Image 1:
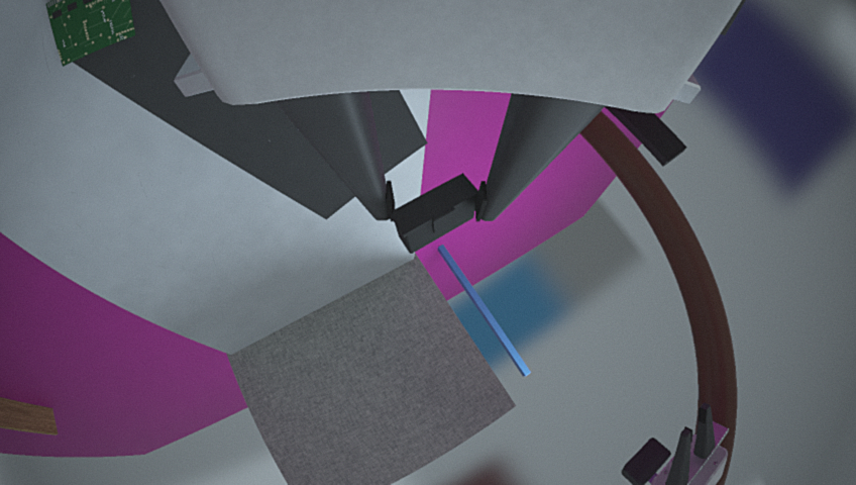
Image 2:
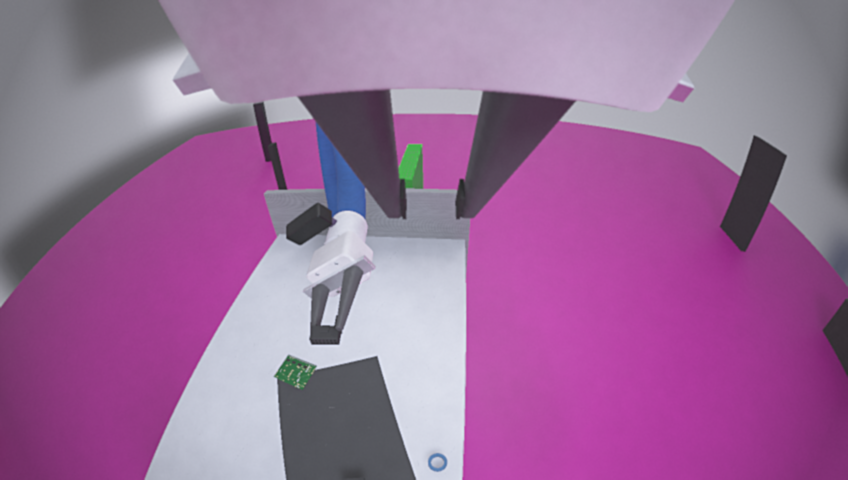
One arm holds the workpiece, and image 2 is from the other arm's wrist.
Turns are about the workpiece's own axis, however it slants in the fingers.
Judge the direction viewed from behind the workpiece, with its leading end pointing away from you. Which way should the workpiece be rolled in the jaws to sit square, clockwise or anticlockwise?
clockwise
